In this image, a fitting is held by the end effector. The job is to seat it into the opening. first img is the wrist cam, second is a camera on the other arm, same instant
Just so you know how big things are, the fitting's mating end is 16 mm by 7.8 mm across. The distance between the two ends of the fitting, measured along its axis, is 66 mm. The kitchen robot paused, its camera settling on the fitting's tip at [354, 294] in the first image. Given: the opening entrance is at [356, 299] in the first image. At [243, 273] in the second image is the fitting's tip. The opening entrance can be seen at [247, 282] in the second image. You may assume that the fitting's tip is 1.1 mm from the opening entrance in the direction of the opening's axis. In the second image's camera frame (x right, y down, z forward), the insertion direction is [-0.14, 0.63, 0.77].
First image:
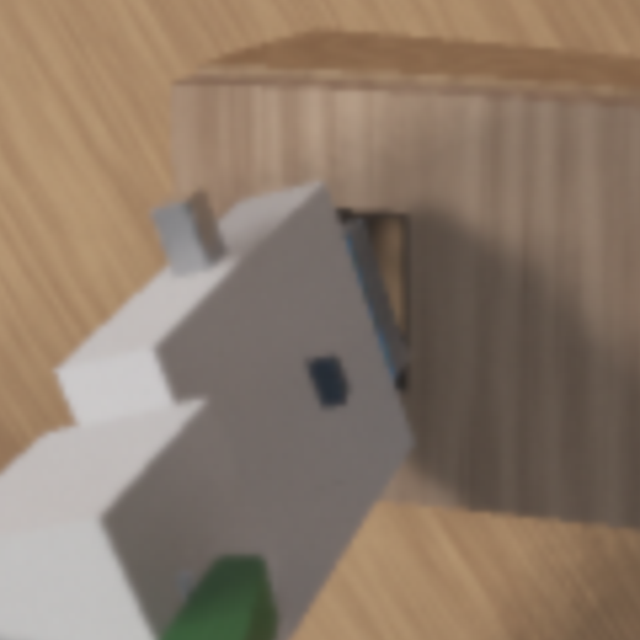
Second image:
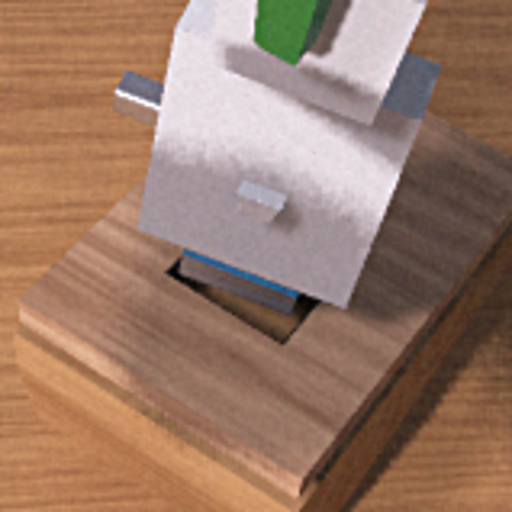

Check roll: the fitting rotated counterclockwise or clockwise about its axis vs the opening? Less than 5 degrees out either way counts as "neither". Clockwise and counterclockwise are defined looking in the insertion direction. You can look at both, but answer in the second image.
counterclockwise

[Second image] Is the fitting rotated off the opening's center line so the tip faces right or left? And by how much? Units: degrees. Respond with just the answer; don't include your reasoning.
left, 5 degrees

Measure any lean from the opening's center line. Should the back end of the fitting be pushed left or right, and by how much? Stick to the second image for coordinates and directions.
Left, 5°

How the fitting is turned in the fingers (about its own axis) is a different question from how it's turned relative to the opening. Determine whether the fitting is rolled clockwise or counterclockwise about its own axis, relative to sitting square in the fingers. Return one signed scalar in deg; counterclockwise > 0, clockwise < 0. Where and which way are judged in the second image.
11

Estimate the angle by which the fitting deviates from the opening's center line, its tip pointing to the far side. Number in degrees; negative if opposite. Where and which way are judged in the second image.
2

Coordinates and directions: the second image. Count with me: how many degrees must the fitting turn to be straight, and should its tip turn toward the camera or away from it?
2 degrees, toward the camera.
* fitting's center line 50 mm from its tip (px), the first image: [146, 545]
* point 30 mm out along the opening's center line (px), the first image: [240, 402]
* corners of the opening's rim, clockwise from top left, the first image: [310, 212], [401, 218], [402, 385], [314, 377]
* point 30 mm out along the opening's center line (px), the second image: [268, 134]
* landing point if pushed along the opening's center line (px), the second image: [242, 278]
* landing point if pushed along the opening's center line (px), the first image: [357, 291]

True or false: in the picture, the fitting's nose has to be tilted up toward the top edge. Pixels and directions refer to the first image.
False

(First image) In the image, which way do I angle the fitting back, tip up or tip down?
Tip down

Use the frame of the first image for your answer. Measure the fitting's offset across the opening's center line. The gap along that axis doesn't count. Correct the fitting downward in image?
Yes

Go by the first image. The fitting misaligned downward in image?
No
